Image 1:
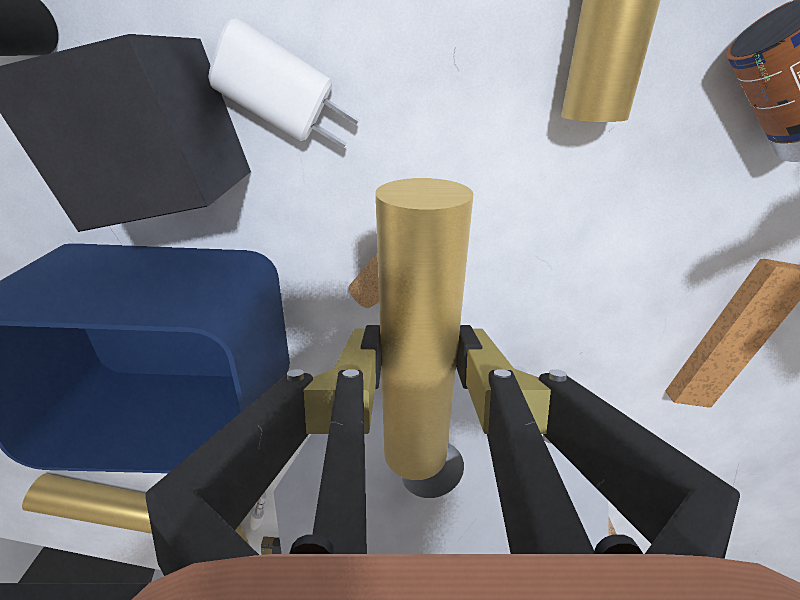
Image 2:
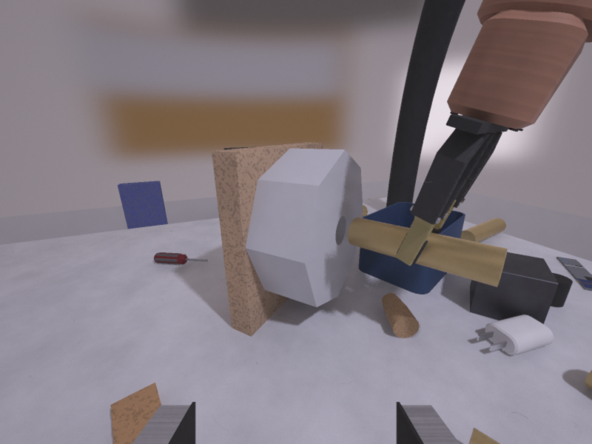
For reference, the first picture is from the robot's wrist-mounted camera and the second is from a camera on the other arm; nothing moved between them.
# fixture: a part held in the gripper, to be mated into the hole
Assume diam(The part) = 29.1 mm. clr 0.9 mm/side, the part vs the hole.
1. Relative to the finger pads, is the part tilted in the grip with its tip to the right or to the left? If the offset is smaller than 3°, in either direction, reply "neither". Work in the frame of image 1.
neither
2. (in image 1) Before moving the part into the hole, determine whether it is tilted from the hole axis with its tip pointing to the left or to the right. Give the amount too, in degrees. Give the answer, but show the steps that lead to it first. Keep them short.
Tip at (415, 451)
50 mm back along its center line: (418, 371)
If it were straight, that would be at (388, 372)
The difference has a component of 27.9 px to the right
At about 2.51 px/mm, that's 27.9 / 2.51 = 11.1 mm
Its back end leans asin(11.1 / 50) = 13° that way, so its tip points to the left
Final answer: 13° left
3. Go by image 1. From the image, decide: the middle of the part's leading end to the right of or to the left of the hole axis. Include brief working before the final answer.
Tip at (415, 451), hole at (431, 467)
Gap along the axis ≈ 13.6 mm
Pushed straight in, it lands at (421, 469)
Its miss has a component of 10.3 px to the left
Scale that way ≈ 2.08 px/mm
Offset = 10.3 / 2.08 = 5.0 mm
Final answer: Left
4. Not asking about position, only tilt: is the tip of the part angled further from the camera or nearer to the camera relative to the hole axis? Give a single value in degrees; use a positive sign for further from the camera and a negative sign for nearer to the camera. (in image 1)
+4
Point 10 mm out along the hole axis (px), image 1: (427, 454)
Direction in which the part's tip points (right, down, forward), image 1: [0.00, 0.84, 0.55]
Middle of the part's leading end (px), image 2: (355, 231)
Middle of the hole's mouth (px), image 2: (341, 230)
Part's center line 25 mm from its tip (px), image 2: (377, 236)
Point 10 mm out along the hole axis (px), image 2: (350, 232)
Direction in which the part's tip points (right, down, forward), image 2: [-0.73, -0.20, 0.65]
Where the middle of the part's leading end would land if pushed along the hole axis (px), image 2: (342, 229)
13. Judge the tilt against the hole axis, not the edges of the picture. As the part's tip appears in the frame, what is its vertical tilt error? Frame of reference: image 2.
Tip tilted up
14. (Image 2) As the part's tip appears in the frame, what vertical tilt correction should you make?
Tip tilted down
